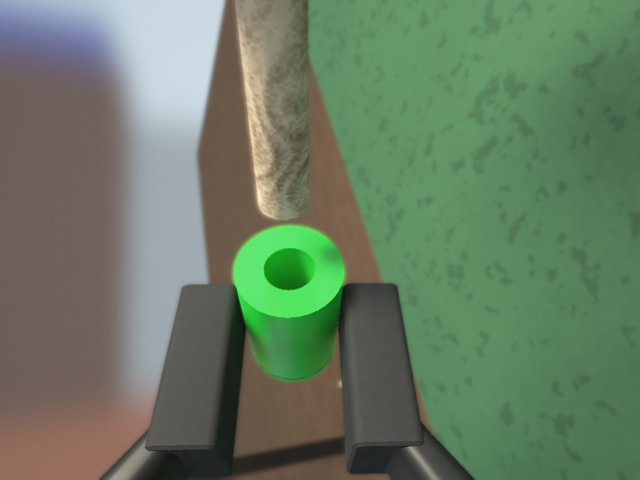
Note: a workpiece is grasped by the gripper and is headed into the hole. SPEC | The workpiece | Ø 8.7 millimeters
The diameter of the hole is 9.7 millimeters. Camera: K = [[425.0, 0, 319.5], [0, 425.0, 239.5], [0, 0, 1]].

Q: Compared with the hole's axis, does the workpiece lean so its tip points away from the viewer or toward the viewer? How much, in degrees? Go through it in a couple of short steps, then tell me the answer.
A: If it were straight, the workpiece would be seen about 43° from end-on
It's seen about 50° from end-on
Its rear end leans 50 - 43 = 7° away from the viewer, so its tip points toward the viewer
Answer: toward, 7°
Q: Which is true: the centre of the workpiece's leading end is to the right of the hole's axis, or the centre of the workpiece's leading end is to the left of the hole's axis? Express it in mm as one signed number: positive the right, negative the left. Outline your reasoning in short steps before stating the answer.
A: Tip at (284, 207), hole at (289, 268)
Gap along the axis ≈ 11.3 mm
Pushed straight in, it lands at (287, 247)
Its miss has a component of 1.1 px to the left
Scale that way ≈ 5.3 px/mm
Offset = 1.1 / 5.3 = 0.2 mm
Answer: -0.2
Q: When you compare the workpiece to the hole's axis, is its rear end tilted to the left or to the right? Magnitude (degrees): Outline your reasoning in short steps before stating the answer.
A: Tip at (284, 207)
20 mm back along its center line: (277, 96)
If it were straight, that would be at (278, 106)
The difference has a component of 0.0 px to the right
At about 7.33 px/mm, that's 0.0 / 7.33 = 0.0 mm
Its rear end leans asin(0.0 / 20) = 0° that way
Answer: 0°
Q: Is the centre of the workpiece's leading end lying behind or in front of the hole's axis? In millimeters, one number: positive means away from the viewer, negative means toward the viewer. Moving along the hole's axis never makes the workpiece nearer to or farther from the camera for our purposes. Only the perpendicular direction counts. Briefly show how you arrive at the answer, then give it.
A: Tip at (284, 207), hole at (289, 268)
Gap along the axis ≈ 11.3 mm
Pushed straight in, it lands at (287, 247)
Its miss has a component of 20.7 px away from the viewer
Scale that way ≈ 4.27 px/mm
Offset = 20.7 / 4.27 = 4.8 mm
Answer: 4.8
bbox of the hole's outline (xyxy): [263, 247, 315, 290]
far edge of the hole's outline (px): (288, 247)
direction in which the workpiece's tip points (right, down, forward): [-0.01, 0.72, 0.70]
